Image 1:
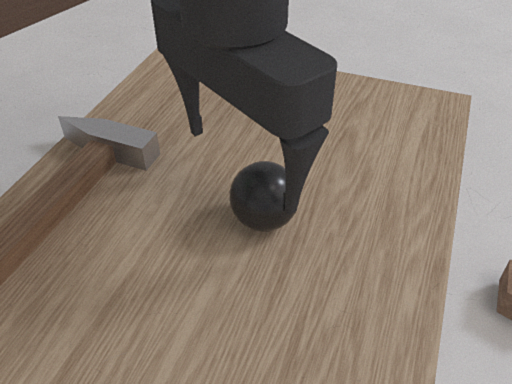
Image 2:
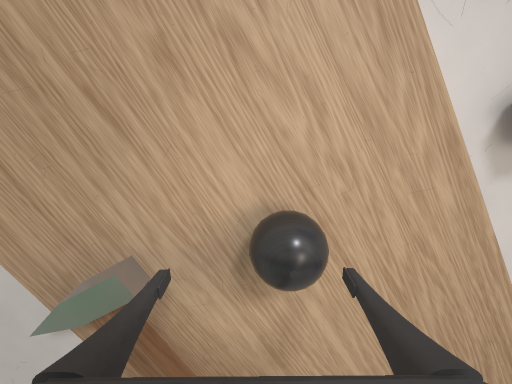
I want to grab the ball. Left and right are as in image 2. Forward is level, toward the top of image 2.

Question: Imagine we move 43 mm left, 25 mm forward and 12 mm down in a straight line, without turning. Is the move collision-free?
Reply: No.
